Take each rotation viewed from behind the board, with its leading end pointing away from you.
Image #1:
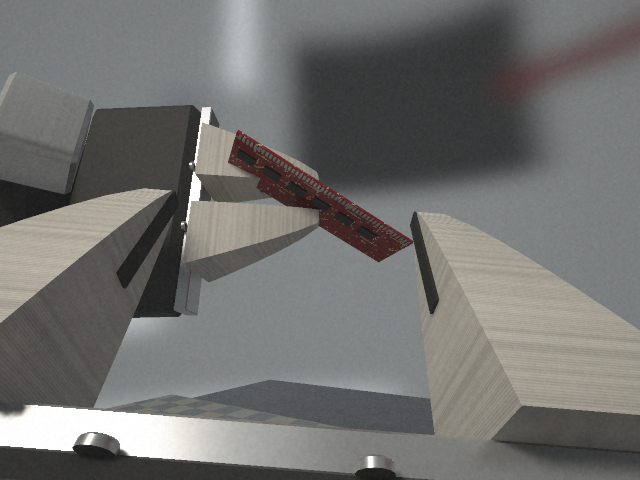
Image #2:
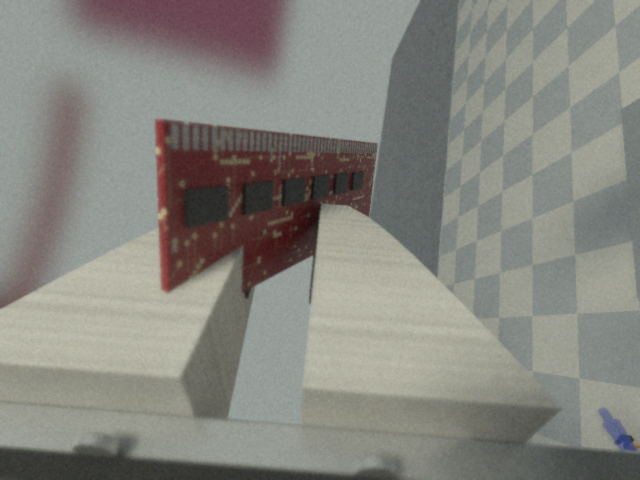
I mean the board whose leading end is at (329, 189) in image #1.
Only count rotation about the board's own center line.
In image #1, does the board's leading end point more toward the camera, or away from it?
Toward

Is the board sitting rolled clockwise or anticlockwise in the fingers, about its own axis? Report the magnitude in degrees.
Anticlockwise, 25.2 deg
